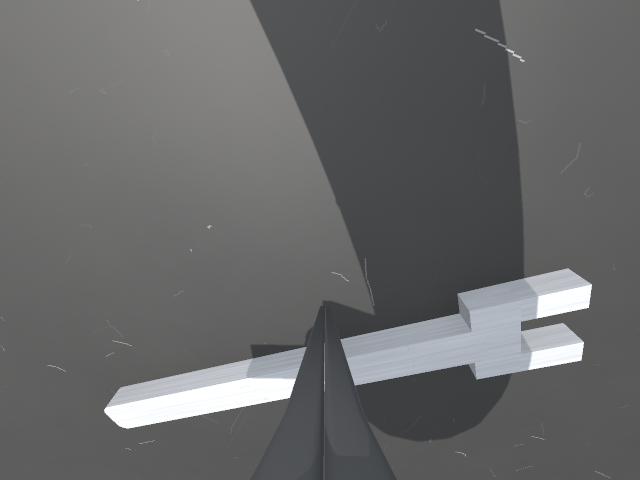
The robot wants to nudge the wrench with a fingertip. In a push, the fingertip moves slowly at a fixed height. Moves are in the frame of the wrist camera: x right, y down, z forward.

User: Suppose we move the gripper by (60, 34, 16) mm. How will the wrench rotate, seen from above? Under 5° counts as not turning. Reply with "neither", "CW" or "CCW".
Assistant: CW

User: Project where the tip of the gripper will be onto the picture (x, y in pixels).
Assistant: (435, 366)

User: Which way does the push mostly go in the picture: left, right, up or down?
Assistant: right

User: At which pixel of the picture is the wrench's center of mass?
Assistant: (337, 364)
